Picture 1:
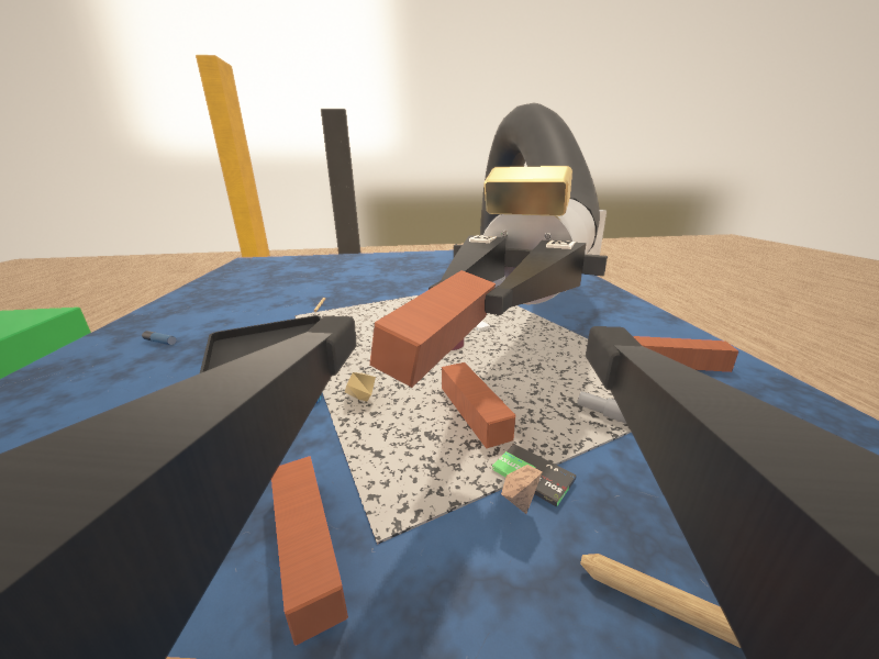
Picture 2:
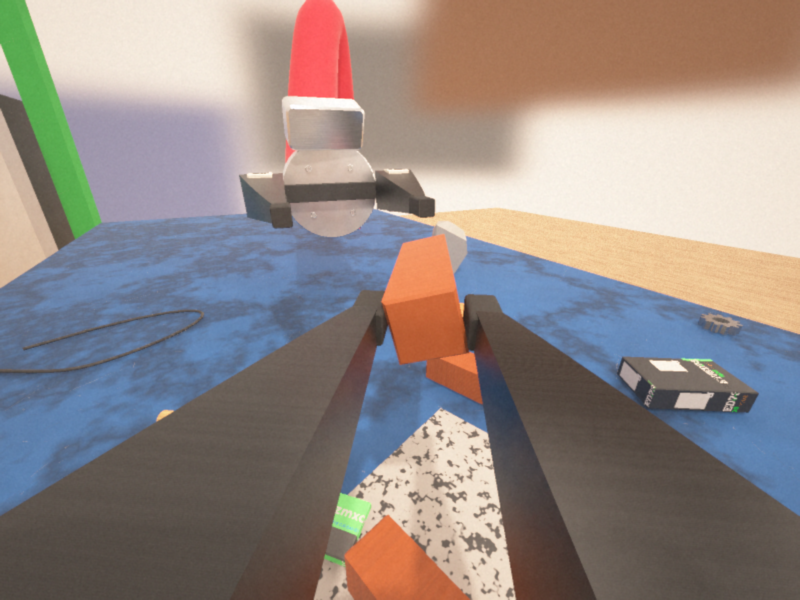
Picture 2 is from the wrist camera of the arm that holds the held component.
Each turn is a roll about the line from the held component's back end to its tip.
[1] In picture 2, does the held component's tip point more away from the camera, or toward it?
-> away

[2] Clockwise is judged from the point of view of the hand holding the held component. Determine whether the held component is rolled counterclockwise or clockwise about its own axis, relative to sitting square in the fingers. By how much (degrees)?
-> 15° counterclockwise
